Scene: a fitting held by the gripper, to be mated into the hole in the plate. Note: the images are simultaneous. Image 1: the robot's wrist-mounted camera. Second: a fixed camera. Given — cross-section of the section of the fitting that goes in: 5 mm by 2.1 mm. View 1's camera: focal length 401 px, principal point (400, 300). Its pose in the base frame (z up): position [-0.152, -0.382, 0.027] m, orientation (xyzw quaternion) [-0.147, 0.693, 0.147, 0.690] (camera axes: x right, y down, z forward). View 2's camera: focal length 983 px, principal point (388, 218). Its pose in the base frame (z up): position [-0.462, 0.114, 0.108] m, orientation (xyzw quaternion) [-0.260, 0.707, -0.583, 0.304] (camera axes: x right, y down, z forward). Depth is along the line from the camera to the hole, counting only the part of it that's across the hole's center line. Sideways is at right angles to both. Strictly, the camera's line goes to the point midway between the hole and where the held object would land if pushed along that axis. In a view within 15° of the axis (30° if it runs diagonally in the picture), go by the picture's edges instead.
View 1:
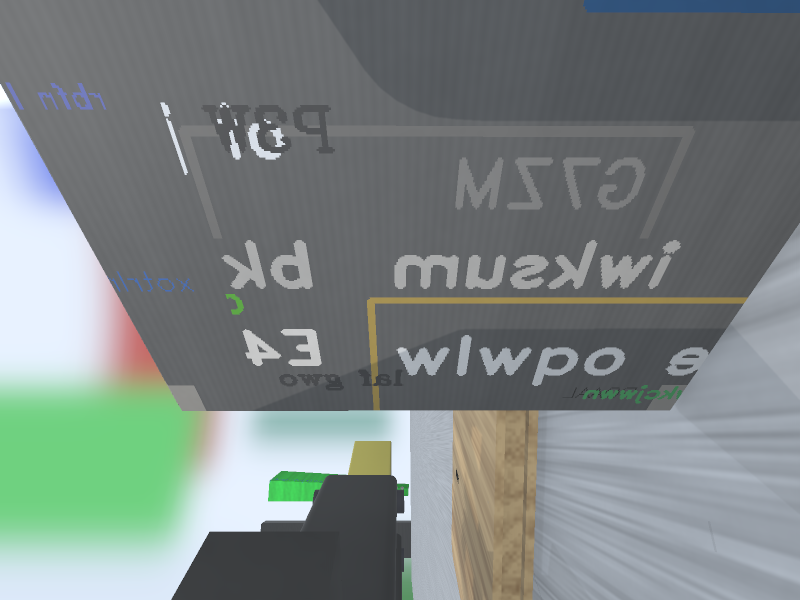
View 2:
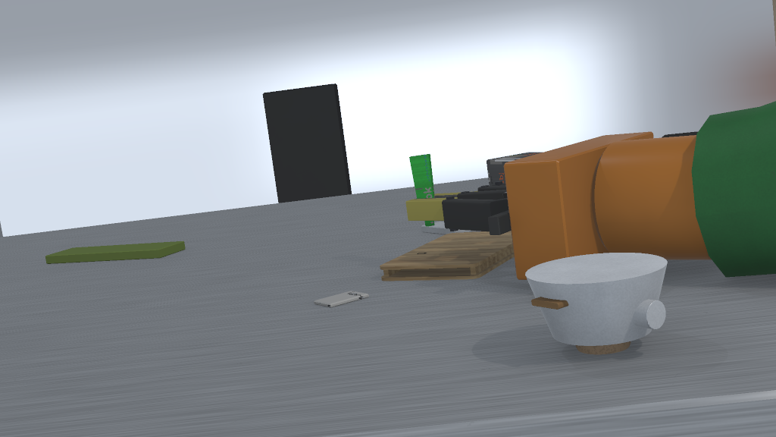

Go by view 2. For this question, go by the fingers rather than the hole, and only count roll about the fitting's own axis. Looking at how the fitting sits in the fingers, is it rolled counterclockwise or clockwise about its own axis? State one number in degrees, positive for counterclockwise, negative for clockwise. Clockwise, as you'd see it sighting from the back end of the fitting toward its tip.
24
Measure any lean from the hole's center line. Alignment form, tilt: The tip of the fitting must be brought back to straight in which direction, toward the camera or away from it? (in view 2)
The tip must be brought back 2° away from the camera.
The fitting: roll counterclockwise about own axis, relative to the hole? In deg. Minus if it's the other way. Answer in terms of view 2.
14
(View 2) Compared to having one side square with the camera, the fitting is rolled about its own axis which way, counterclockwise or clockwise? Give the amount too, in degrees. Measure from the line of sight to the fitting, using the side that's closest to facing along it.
Hard to tell from this view: somewhere between 38° clockwise and 15° counterclockwise. A closer look or another angle would help.
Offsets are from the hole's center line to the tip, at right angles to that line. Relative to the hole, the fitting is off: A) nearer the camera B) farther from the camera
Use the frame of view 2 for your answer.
A
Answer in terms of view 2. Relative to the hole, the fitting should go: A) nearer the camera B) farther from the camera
B
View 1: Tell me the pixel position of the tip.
(408, 489)
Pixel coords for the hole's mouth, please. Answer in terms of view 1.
(457, 476)
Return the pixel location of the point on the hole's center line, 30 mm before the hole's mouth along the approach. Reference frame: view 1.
(364, 476)
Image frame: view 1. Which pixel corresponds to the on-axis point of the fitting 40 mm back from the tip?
(277, 485)
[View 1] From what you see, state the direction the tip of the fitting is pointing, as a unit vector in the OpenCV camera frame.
[1.00, 0.02, -0.03]
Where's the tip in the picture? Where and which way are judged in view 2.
(430, 225)
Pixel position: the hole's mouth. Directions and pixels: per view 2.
(421, 253)
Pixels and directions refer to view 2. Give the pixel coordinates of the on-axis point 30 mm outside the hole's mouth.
(415, 202)
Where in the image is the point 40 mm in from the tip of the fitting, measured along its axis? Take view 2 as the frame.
(419, 156)
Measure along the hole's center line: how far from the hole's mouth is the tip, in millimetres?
15.9 mm
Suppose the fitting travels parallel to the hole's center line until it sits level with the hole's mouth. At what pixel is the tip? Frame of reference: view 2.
(433, 252)
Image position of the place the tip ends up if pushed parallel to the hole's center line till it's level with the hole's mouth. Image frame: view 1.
(460, 489)
